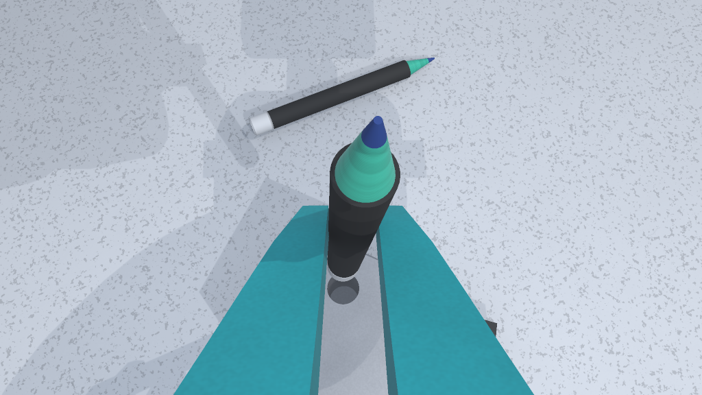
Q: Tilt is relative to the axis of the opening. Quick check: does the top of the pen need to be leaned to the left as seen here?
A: Yes.

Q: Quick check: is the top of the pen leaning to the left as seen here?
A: No.

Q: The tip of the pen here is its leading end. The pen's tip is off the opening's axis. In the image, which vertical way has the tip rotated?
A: Up

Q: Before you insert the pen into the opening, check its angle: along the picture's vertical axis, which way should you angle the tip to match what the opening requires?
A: Down
